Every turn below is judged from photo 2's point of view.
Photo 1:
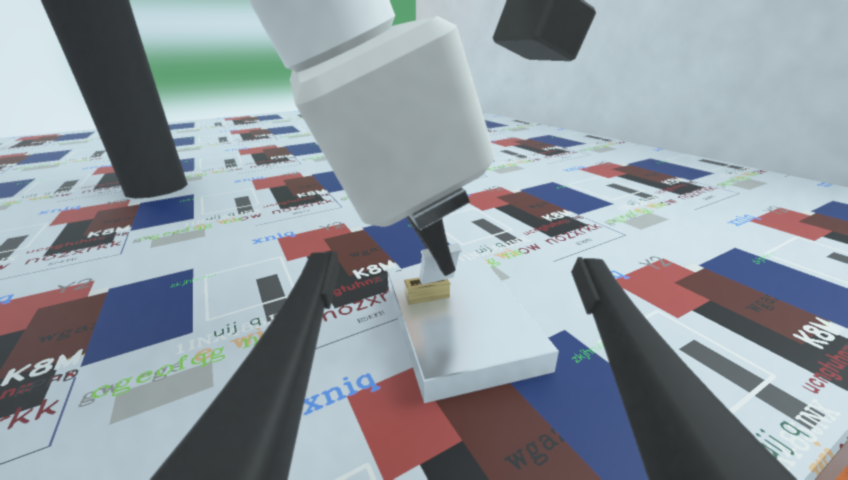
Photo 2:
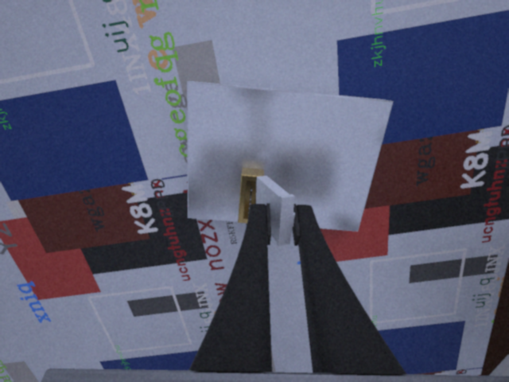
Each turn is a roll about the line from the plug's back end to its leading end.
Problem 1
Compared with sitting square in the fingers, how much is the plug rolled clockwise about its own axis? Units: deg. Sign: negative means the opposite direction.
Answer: 0
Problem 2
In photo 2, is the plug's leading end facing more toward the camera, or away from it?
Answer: Away
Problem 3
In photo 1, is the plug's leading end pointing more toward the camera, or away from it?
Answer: Away
